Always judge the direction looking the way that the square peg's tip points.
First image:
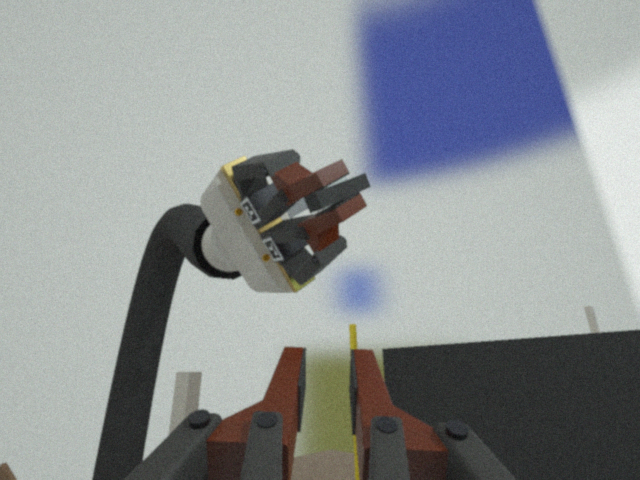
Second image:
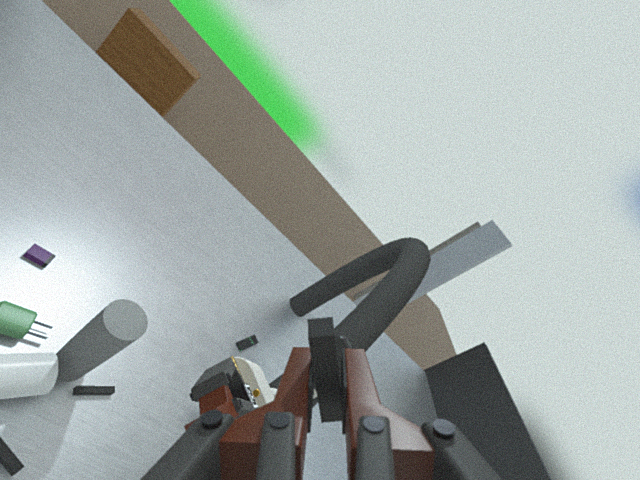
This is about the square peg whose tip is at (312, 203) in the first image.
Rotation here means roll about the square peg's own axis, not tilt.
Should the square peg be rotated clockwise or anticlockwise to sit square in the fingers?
clockwise
